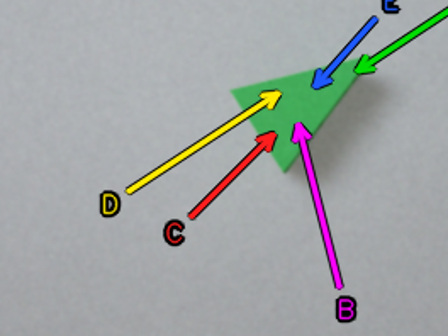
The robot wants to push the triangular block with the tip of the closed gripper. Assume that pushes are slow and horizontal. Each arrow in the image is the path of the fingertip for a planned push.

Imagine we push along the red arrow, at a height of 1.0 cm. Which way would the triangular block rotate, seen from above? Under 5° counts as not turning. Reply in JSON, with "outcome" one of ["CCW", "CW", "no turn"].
{"outcome": "no turn"}
